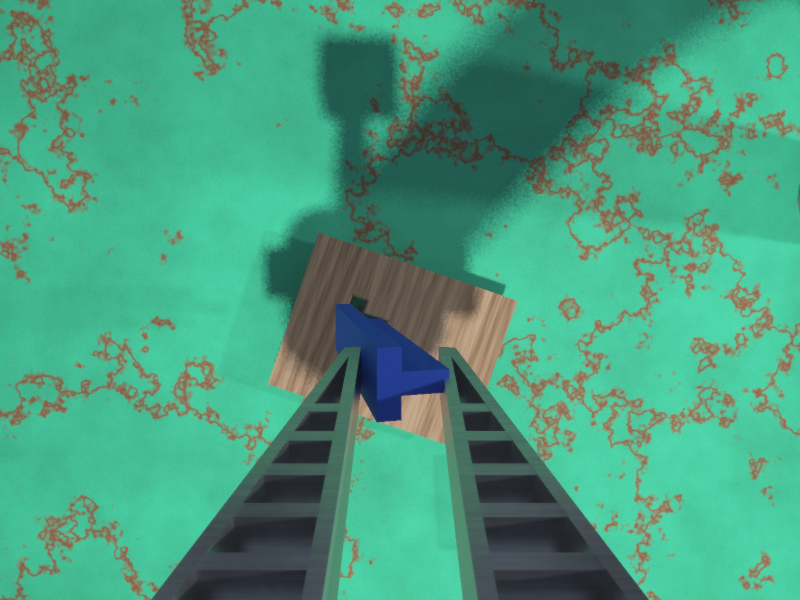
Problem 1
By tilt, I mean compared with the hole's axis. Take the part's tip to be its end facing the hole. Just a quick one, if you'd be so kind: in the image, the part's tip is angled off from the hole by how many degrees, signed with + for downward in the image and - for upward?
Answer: -4.4°

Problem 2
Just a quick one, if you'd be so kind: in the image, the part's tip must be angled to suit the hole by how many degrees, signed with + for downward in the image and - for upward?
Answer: +4.4°

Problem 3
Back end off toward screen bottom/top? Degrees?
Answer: Toward screen bottom, 4.4°

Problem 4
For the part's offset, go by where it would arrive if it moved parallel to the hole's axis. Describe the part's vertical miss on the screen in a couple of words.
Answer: Too far up

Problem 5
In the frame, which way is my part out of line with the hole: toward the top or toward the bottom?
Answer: top

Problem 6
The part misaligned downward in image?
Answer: No

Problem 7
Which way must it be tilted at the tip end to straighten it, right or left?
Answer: right

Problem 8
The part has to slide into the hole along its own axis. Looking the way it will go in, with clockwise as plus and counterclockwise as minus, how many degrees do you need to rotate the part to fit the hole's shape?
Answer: +18.9°
